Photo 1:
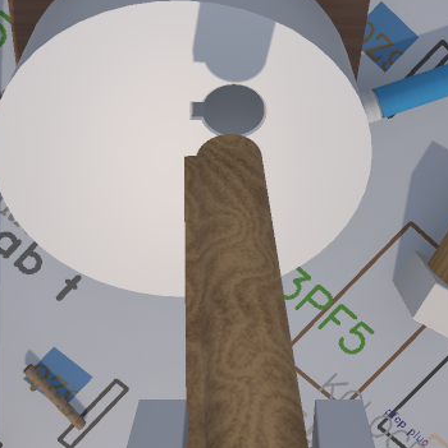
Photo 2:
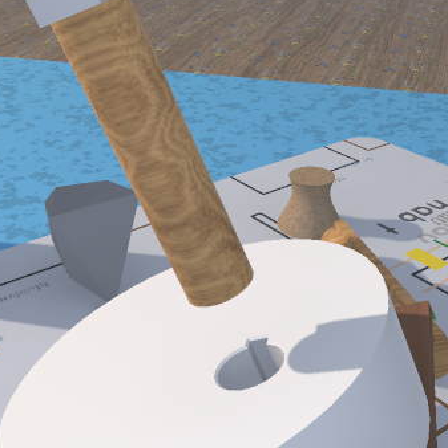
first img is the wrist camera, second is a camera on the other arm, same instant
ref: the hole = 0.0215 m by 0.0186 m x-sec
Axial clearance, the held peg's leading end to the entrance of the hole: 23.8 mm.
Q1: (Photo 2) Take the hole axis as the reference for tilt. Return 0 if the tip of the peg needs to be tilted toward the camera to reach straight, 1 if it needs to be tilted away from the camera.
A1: 0
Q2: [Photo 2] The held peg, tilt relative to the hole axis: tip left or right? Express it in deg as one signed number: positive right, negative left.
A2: 1
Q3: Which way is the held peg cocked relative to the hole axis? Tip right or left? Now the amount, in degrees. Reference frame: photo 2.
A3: right, 1°
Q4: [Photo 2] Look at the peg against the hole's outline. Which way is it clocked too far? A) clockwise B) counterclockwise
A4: B
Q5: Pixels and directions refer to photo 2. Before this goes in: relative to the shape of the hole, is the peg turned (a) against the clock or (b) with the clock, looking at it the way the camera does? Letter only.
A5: a
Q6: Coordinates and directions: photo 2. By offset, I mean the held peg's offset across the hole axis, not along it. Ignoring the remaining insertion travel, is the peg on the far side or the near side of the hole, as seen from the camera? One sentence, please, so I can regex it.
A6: It is on the far side.
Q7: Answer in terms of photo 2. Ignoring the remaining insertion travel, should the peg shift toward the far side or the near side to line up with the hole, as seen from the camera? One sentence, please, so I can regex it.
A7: It should shift toward the near side.
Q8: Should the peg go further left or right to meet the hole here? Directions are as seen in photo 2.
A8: left
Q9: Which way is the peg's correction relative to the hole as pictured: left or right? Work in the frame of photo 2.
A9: Left
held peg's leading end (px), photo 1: (228, 160)
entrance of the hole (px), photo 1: (233, 111)
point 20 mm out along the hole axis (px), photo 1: (234, 154)
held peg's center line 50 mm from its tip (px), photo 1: (243, 316)
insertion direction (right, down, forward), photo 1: [-0.04, -0.51, 0.86]
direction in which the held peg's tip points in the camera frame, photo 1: [-0.09, -0.51, 0.86]
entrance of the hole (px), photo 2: (249, 364)
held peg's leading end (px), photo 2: (220, 284)
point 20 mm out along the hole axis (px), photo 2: (221, 301)
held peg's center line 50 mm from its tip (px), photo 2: (136, 108)
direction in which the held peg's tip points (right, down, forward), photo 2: [0.38, 0.85, 0.37]
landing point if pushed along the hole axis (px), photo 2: (254, 360)
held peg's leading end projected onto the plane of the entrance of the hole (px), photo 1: (227, 109)
